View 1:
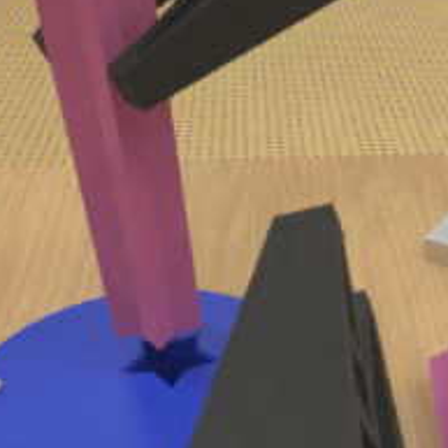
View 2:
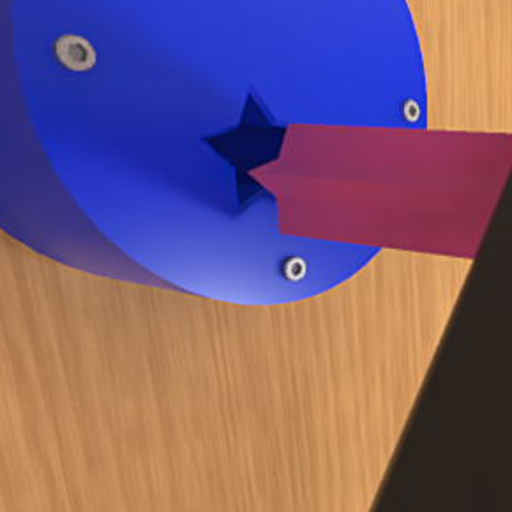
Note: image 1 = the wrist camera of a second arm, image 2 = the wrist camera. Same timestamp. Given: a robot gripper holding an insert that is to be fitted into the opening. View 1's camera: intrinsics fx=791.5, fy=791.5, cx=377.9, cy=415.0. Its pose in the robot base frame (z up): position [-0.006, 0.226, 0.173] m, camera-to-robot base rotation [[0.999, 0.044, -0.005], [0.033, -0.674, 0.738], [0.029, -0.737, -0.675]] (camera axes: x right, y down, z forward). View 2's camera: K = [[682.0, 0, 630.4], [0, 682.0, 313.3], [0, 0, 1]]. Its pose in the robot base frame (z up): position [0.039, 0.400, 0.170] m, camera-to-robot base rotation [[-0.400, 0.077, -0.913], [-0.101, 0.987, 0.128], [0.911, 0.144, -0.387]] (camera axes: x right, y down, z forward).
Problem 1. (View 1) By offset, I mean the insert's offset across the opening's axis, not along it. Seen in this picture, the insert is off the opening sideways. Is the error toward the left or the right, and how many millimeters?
Toward the left, 1.2 mm

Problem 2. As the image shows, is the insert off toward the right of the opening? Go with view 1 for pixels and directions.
No

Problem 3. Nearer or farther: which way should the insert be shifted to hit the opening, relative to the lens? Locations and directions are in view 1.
Nearer

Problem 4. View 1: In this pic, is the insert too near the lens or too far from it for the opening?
Too far
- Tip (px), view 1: x=159, y=324
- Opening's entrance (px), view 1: x=170, y=355
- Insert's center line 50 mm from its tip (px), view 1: x=125, y=145
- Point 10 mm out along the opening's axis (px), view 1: x=164, y=325
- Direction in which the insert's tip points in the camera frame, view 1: [-0.03, 0.73, 0.68]
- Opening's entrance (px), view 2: x=263, y=153
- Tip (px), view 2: x=297, y=181
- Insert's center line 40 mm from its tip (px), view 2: x=449, y=195
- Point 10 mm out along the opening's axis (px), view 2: x=298, y=156
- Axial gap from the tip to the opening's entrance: 6.6 mm
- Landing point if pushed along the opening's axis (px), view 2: x=275, y=179
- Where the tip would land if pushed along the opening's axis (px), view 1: x=163, y=344
